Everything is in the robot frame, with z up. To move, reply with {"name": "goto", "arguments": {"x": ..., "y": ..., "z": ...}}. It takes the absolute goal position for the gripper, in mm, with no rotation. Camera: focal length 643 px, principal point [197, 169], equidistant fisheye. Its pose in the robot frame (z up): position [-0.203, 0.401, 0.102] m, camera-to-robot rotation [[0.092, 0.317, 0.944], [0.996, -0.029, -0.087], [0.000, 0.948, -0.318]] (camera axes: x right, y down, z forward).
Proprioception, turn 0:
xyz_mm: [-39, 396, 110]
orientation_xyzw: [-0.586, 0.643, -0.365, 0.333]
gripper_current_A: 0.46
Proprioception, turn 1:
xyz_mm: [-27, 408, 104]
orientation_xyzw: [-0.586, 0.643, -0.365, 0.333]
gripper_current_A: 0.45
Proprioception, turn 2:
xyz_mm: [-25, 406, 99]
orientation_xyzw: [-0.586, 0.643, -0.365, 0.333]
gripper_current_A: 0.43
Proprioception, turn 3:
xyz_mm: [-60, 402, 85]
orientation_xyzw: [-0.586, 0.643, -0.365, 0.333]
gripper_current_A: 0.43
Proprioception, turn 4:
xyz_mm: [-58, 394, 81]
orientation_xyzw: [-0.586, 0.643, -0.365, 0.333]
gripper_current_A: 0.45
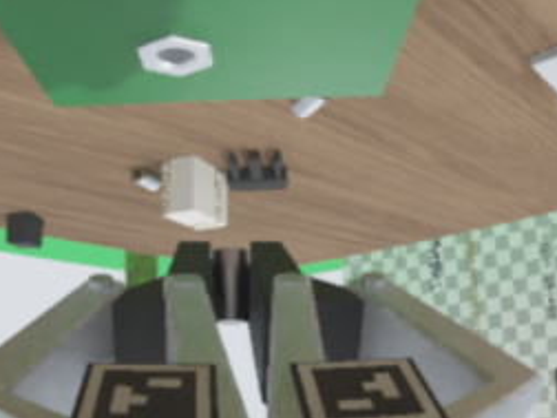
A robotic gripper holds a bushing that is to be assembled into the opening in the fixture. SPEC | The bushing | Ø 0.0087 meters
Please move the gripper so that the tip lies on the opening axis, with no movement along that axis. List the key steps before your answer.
Now at [-58, 394, 81]
Move by [3, -13, 0]
x: -58 + 3 = -55
y: 394 - 13 = 381
z: 81 + 0 = 81
Answer: {"name": "goto", "arguments": {"x": -55, "y": 381, "z": 81}}
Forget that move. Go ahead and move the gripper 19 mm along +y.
{"name": "goto", "arguments": {"x": -58, "y": 413, "z": 81}}
